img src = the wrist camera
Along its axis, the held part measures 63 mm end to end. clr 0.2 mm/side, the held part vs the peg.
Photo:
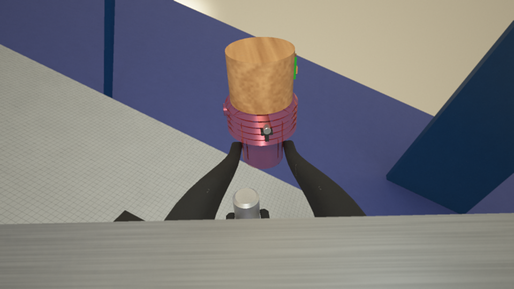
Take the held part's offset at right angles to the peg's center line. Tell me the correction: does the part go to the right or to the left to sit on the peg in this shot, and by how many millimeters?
To the left, 12.1 millimeters
